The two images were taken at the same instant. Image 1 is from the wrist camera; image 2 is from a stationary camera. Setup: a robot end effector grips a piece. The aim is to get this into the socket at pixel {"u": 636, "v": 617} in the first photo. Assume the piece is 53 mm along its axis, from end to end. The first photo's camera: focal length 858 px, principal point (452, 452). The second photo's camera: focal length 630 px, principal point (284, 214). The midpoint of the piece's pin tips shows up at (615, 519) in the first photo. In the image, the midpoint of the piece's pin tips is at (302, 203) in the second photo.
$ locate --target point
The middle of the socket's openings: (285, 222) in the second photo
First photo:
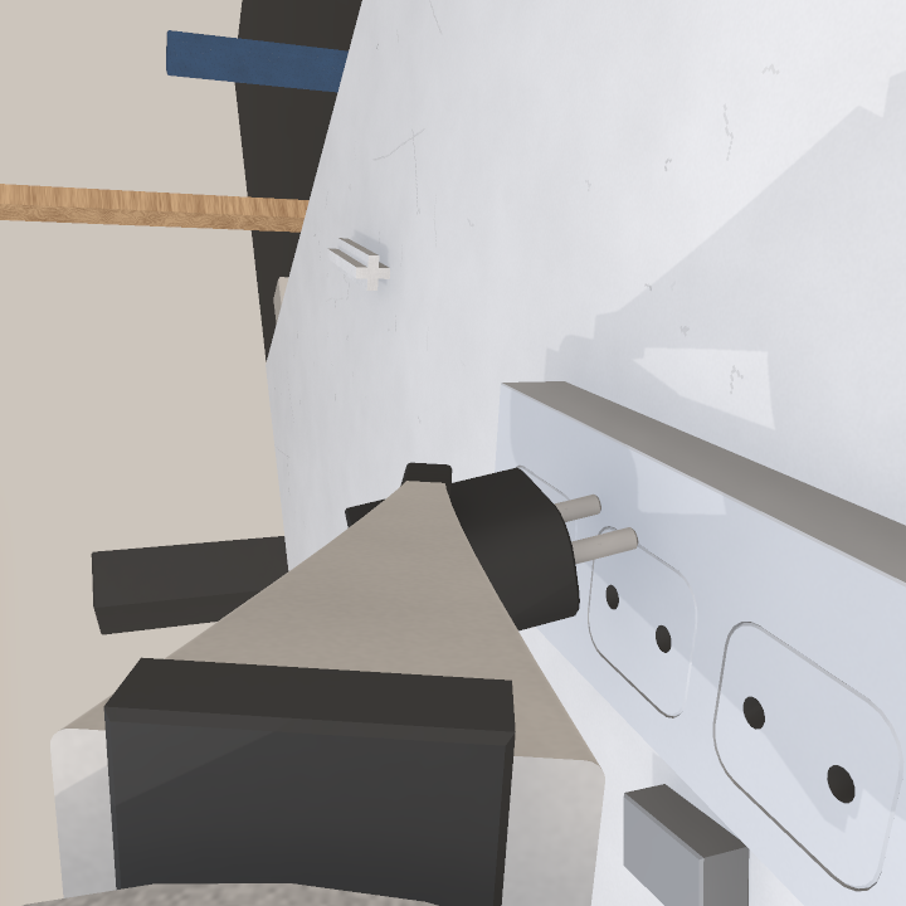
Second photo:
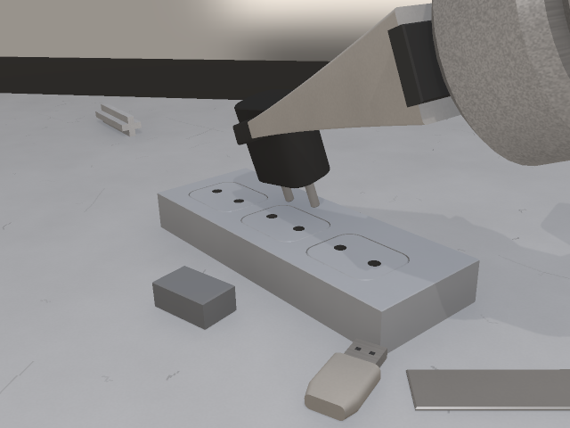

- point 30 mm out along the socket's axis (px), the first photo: (500, 635)
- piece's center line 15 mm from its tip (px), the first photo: (546, 537)
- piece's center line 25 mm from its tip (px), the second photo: (287, 155)
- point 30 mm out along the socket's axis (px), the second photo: (283, 159)
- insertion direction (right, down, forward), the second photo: [0.02, 0.92, 0.39]
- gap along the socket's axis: 2 mm
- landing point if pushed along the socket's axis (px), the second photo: (302, 206)
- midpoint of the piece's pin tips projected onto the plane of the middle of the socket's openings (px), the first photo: (623, 518)

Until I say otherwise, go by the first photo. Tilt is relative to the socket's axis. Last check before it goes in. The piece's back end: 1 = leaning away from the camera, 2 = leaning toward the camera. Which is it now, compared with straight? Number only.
1

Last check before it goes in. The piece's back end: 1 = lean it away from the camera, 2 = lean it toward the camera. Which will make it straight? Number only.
2

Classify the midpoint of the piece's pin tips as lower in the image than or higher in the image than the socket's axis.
higher

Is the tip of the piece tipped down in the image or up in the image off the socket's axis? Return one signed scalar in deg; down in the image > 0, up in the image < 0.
-8

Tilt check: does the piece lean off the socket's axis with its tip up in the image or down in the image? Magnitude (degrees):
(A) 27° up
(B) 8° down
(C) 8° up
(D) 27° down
C

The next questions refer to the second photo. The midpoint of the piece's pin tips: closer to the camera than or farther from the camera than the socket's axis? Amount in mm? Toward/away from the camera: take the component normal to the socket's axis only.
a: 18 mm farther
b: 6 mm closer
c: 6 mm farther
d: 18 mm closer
a
